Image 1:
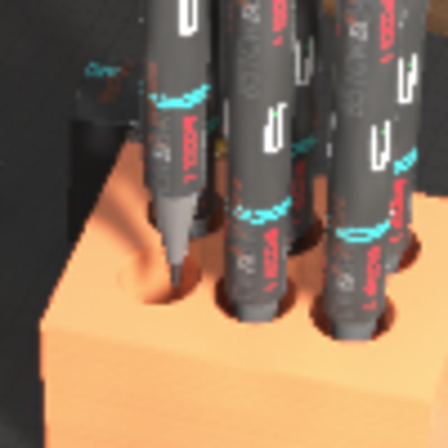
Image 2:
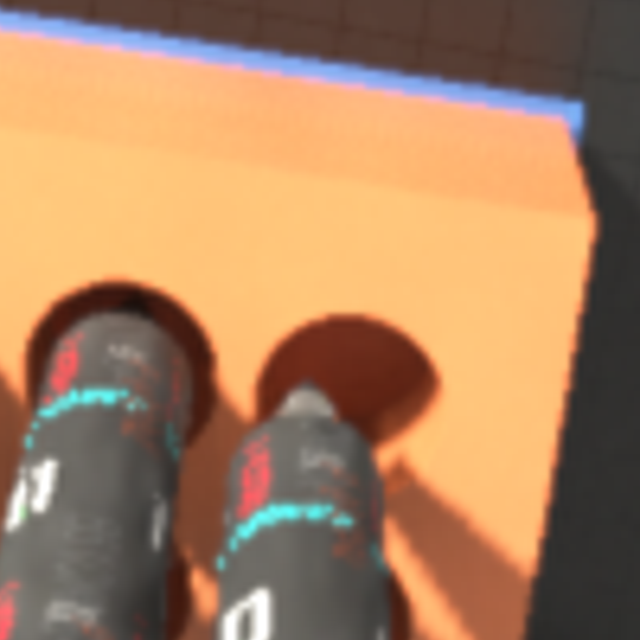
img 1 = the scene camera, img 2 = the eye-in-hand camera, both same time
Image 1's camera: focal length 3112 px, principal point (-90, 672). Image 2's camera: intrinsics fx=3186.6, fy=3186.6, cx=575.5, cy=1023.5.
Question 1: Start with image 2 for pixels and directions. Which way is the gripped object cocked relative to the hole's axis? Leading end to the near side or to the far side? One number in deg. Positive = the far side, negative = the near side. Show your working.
If it were straight, the gripped object would be seen about 17° from end-on
It's seen about 17° from end-on
Its back end leans 17 - 17 = 0°
Final answer: 0
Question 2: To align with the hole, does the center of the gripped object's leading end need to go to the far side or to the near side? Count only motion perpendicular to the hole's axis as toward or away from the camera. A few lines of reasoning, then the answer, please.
Image 2: leading end at (308, 386), hole at (349, 409)
Image 1: leading end at (174, 283), hole at (158, 275)
Let g be the gap along the axis, d the offset away from image 2's camera, and s the offset to the right in image 2
s ≈ -3.8 mm
In image 2 it looks -2.1 mm out along the axis: 0.29 g + 0.96 d + 0.02 s = -2.1
In image 1 it looks -1.7 mm out along the axis: 0.73 g + 0.67 d + 0.12 s = -1.7
Solving: g = 0.3 mm, d = -2.2 mm
Final answer: Far side
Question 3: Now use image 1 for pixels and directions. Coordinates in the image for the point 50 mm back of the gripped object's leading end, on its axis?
(174, 99)
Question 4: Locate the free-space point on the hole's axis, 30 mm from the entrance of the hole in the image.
(158, 167)
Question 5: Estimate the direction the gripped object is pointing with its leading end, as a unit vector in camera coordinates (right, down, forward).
[0.07, 0.64, 0.76]
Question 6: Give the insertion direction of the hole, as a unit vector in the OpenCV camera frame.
[0.07, 0.64, 0.76]
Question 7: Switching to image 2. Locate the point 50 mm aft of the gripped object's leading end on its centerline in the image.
(303, 570)
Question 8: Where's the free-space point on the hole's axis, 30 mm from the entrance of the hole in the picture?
(350, 514)
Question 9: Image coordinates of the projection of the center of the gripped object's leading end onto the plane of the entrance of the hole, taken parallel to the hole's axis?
(308, 386)
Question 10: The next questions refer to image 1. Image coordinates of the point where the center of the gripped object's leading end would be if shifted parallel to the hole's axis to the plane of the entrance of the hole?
(174, 284)
